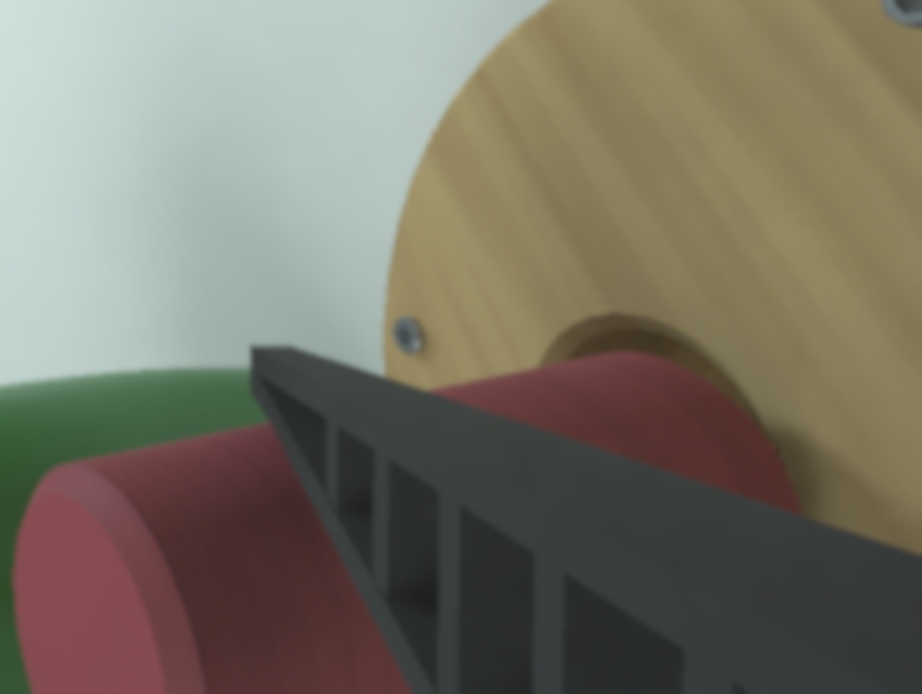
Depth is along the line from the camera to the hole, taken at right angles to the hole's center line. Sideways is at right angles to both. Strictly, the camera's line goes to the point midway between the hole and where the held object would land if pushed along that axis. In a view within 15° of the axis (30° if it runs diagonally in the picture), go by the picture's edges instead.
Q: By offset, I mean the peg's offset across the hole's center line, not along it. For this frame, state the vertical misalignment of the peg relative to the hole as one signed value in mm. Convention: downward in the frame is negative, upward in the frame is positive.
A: -3 mm
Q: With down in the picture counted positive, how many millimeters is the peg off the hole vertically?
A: 3 mm
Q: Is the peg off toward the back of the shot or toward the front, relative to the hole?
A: Toward the front
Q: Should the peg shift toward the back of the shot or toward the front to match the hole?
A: Toward the back
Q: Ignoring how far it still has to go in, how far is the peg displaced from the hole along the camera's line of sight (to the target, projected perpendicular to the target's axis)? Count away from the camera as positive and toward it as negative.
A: -5 mm
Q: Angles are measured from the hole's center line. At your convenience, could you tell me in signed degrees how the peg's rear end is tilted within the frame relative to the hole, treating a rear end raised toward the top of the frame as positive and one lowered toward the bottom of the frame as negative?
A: -6.9°
